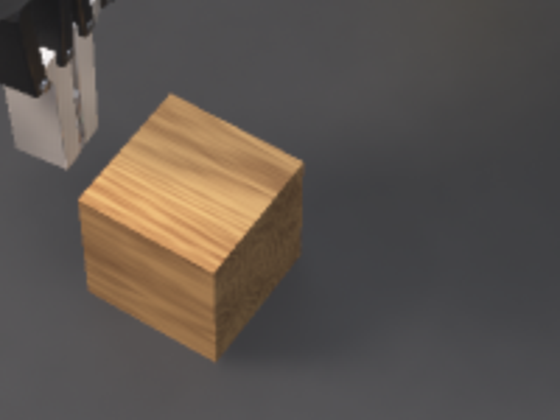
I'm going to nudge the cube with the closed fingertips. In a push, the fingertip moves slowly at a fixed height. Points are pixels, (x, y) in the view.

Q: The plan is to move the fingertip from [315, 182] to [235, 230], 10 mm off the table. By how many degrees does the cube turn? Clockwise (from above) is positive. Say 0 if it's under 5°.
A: 0
